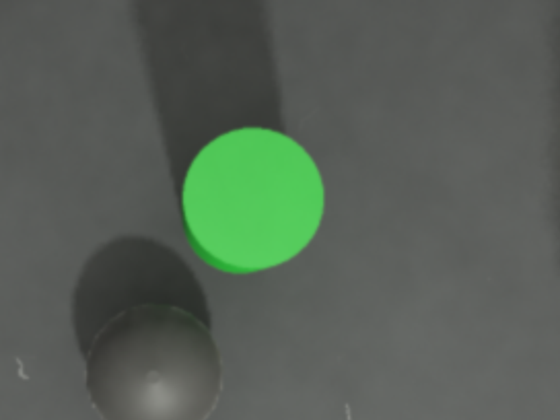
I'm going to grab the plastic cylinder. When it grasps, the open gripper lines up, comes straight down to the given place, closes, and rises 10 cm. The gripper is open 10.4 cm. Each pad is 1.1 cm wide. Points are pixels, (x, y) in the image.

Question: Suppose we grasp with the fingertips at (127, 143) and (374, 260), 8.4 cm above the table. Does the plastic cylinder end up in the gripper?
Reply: Yes.
